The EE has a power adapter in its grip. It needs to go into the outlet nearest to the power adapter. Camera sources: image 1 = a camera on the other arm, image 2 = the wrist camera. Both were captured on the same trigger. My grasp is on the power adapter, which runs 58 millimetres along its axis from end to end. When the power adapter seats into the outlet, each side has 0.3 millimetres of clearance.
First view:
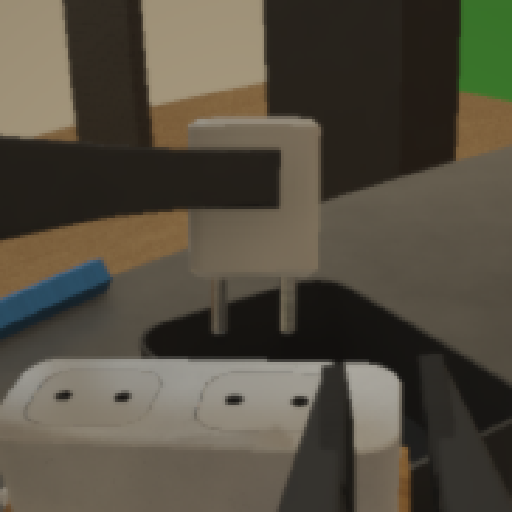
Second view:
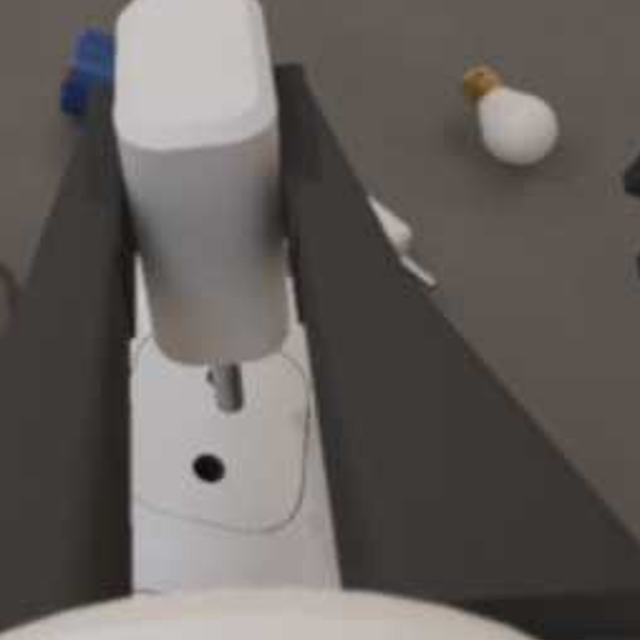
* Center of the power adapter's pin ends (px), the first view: [253, 332]
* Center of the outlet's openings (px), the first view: [266, 400]
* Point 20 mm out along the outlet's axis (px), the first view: [262, 338]
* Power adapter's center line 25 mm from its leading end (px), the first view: [253, 241]
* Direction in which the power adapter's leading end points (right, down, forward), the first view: [-0.02, 0.95, 0.31]
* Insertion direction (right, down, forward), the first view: [0.01, 0.82, 0.57]
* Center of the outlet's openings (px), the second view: [215, 421]
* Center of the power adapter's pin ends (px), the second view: [226, 356]
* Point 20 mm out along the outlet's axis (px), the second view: [241, 349]
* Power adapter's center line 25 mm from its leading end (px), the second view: [212, 240]
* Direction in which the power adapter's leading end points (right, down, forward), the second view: [0.14, 0.76, 0.63]
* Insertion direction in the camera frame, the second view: [-0.15, 0.72, 0.68]
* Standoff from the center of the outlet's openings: 21 mm
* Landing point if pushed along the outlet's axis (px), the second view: [201, 432]
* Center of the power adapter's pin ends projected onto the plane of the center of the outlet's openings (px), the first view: [258, 396]
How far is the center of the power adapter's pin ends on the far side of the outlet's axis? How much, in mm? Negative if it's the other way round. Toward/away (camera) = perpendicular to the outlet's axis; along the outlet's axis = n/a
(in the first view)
+3
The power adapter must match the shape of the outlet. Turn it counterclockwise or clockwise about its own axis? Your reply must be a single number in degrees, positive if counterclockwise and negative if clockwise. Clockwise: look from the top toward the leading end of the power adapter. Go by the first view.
-10
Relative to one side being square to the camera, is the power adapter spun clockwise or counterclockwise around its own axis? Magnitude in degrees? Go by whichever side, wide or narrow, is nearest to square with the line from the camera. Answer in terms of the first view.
Counterclockwise, 1°
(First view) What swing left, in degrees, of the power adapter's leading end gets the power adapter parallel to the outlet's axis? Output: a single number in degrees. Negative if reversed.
-3
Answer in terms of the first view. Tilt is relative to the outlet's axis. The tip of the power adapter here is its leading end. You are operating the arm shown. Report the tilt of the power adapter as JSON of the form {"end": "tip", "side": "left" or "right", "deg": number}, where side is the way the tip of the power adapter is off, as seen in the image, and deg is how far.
{"end": "tip", "side": "left", "deg": 3}
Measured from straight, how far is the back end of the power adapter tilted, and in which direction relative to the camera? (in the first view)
16°, away from the camera
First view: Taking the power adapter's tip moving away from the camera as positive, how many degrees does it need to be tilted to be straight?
16°
